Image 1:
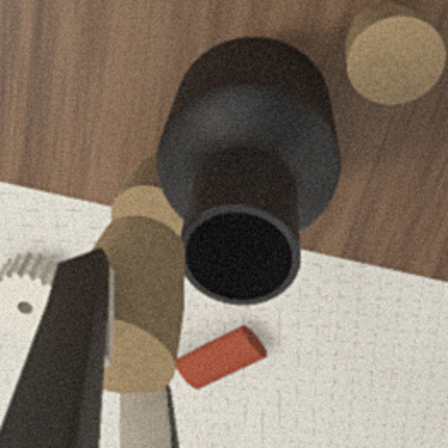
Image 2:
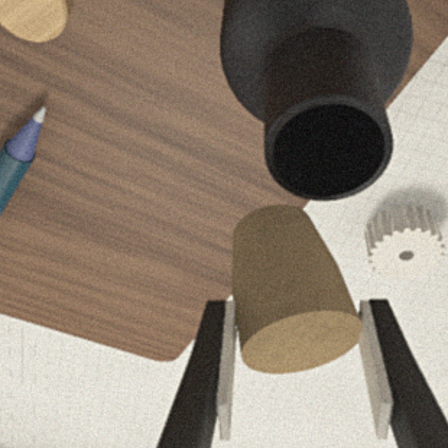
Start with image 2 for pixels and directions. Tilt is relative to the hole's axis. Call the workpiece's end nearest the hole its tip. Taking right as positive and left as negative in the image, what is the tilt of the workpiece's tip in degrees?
-11°

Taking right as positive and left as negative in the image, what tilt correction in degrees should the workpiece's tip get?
11°

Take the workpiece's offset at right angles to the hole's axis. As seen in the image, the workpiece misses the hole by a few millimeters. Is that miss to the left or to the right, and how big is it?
To the left, 17 mm

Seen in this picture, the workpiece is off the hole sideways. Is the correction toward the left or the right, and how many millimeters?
Toward the right, 17 mm

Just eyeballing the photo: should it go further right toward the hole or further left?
It should go further right.

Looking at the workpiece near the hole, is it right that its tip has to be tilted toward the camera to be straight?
No

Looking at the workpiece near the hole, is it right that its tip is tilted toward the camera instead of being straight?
Yes

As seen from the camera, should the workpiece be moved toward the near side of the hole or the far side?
near

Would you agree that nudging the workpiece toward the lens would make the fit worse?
No

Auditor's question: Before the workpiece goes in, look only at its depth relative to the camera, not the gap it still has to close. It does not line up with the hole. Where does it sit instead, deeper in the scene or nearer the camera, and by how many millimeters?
Deeper in the scene, 21 mm
